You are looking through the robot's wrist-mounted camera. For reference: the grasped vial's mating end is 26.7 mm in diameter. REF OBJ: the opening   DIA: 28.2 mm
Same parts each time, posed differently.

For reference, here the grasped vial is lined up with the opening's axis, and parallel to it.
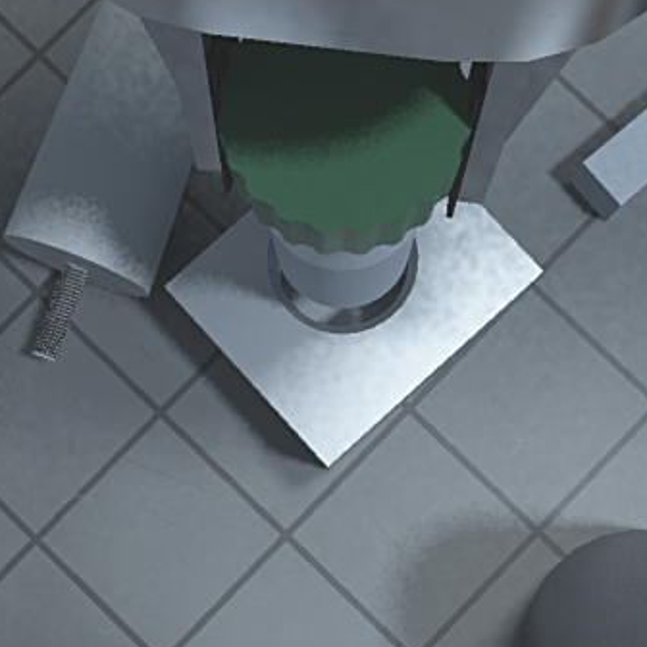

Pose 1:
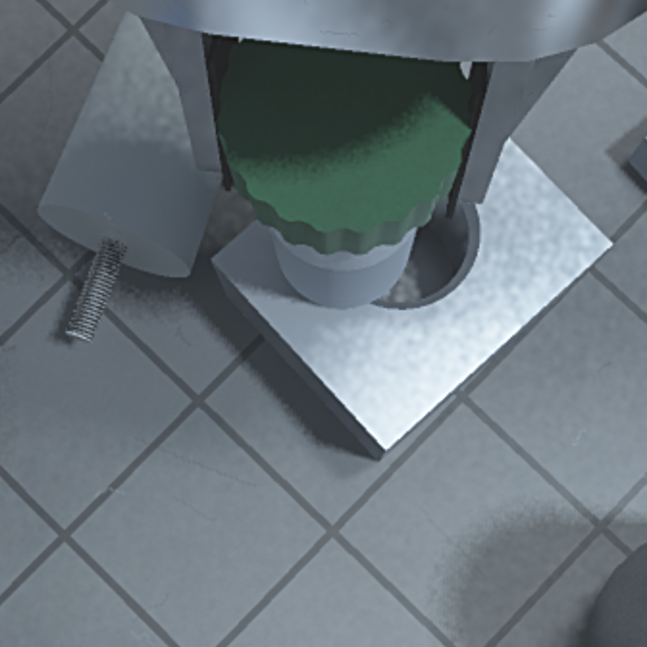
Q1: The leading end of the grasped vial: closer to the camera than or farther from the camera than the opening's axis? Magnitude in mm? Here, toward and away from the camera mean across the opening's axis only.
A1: Closer, 4 mm
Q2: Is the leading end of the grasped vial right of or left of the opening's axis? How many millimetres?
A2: Left, 11 mm
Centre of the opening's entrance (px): (400,231)

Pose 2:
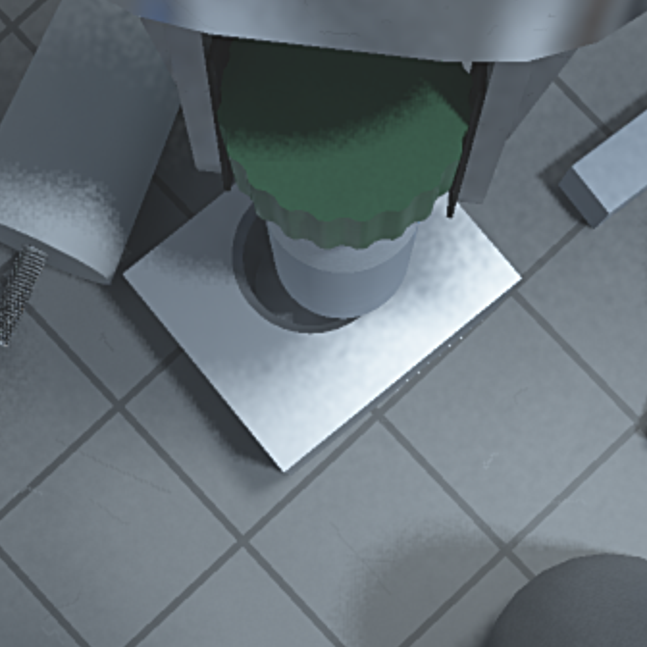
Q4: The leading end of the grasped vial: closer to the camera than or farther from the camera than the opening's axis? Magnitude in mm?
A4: Closer, 1 mm
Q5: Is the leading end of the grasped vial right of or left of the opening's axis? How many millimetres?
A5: Right, 6 mm
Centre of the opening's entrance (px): (311,254)

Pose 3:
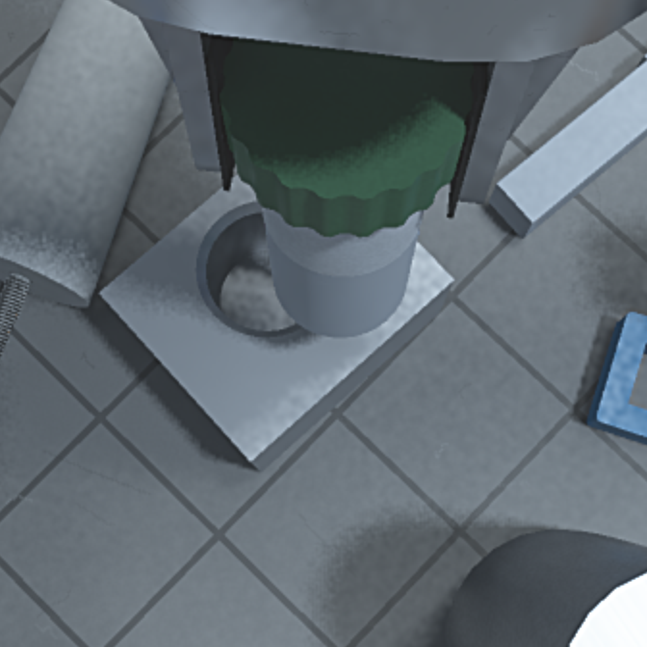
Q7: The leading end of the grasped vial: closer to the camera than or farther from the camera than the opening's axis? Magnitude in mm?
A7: Closer, 11 mm
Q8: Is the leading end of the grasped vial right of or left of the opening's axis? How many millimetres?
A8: Right, 15 mm
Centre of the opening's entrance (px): (266,268)

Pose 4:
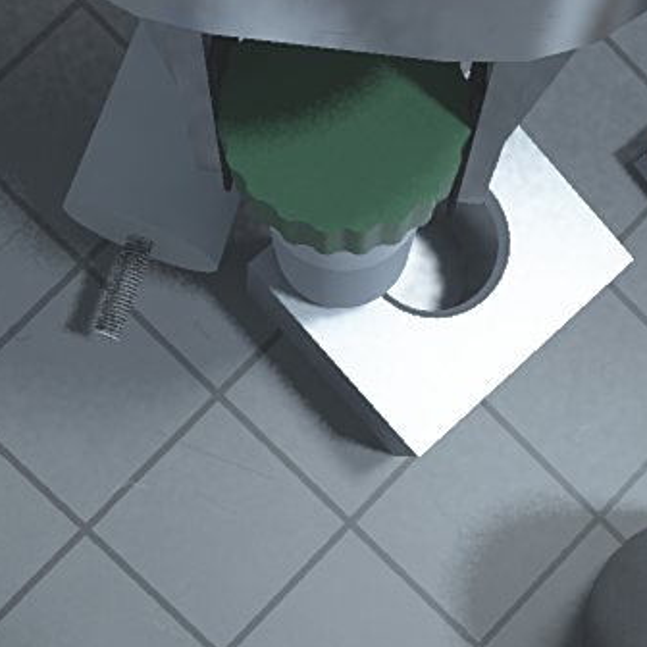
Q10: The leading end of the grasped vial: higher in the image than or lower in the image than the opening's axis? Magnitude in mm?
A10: Lower, 2 mm
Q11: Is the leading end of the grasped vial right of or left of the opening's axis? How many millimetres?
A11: Left, 19 mm
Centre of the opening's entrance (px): (434,240)
